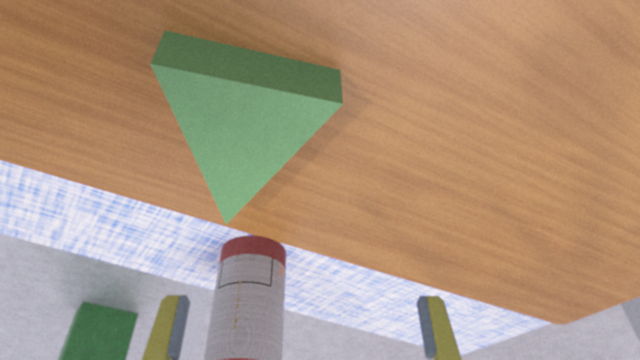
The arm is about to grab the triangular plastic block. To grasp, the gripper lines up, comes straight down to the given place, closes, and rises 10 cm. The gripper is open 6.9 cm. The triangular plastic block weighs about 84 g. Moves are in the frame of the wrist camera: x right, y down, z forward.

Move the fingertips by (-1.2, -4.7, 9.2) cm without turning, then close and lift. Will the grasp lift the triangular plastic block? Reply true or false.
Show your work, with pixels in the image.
Open fingertips: (221, 157) and (354, 159)
Their height above the table: 1.0 cm
Way in: a finger hits the triangular plastic block at (218, 179).
Answer: false

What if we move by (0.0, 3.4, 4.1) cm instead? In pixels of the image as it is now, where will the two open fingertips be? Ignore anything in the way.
(221, 355) and (393, 354)

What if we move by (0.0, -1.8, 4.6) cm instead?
(224, 221) and (391, 222)

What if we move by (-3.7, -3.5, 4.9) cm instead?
(138, 180) and (303, 182)

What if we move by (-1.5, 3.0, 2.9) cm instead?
(174, 356) and (360, 355)

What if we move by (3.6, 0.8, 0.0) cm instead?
(307, 323) and (533, 323)

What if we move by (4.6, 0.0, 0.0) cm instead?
(341, 298) and (567, 298)

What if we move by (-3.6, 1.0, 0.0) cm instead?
(69, 332) and (299, 332)

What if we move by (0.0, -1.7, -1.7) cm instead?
(168, 252) and (432, 253)
